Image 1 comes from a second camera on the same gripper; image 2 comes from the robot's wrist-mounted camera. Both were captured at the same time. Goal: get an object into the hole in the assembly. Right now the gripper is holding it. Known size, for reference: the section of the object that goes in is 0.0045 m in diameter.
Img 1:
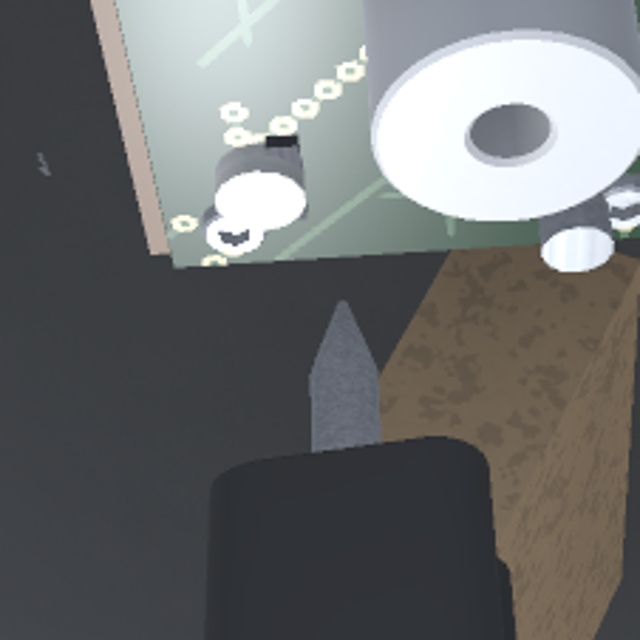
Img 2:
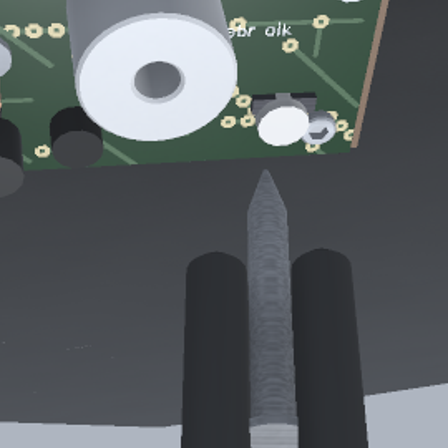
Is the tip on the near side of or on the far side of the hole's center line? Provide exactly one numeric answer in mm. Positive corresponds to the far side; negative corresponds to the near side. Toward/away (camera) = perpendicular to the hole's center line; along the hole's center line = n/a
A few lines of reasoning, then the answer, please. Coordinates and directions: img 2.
Img 2: tip at [265, 171], hole at [157, 82]
Img 1: tip at [342, 304], hole at [511, 136]
Let g be the gap along the axis, d the offset away from img 2's camera, and s the offset to the right in img 2
s ≈ 9.5 mm
In img 2 it looks 12.1 mm out along the axis: 0.65 g + 0.76 d - 0.05 s = 12.1
In img 1 it looks -12.5 mm across the axis (right is positive): -0.99 d + 0.15 s = -12.5
Solving: g = 2.9 mm, d = 14.1 mm
Final answer: 14.1
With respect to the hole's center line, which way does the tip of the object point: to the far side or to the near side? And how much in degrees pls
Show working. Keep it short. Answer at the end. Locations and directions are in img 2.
If it were straight, the object would be seen about 46° from end-on
It's seen about 44° from end-on
Its back end leans 46 - 44 = 2° to the near side, so its tip points to the far side
Final answer: far side, 2°
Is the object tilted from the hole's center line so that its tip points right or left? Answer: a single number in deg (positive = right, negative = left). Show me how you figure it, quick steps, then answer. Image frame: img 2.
Tip at [265, 171]
30 mm back along its center line: [272, 383]
If it were straight, that would be at [321, 380]
The difference has a component of 48.0 px left
At about 10.04 px/mm, that's 48.0 / 10.04 = 4.8 mm
Its back end leans asin(4.8 / 30) = 9° that way, so its tip points right
Final answer: 9
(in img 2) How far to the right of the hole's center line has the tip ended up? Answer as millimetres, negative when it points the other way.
9.5
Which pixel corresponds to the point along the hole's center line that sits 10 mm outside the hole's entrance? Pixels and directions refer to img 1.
[524, 262]
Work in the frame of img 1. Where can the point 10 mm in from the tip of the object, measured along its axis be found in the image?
[345, 412]
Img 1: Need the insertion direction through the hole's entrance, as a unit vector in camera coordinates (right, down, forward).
[-0.04, -0.86, 0.51]
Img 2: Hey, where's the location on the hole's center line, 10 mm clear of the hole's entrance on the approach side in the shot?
[170, 145]
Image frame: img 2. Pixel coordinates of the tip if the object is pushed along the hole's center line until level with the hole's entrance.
[261, 154]
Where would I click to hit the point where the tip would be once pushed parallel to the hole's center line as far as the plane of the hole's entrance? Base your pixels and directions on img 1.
[341, 270]
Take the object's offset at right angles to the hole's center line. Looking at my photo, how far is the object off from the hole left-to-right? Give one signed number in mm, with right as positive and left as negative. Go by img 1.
-11.8 mm
